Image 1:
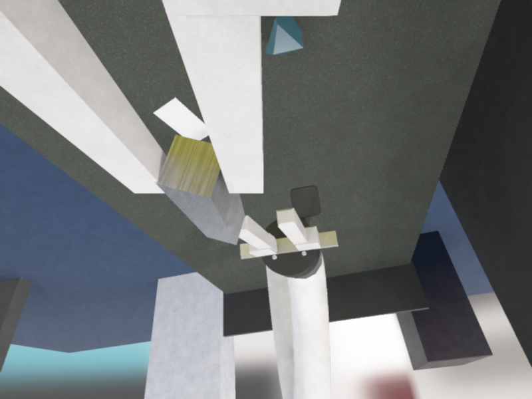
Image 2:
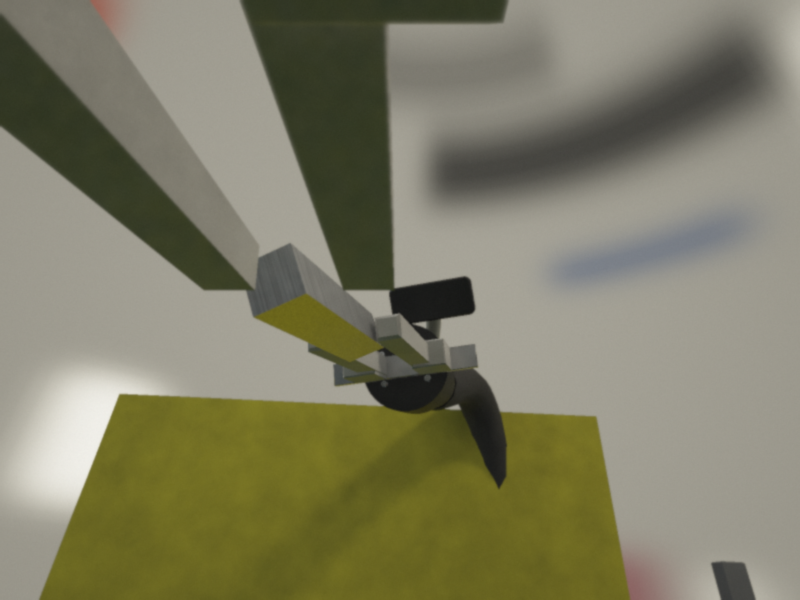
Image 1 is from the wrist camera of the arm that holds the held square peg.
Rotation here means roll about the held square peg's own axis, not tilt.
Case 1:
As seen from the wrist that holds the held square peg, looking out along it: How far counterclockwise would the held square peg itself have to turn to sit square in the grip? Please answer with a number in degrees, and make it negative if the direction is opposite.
14.9
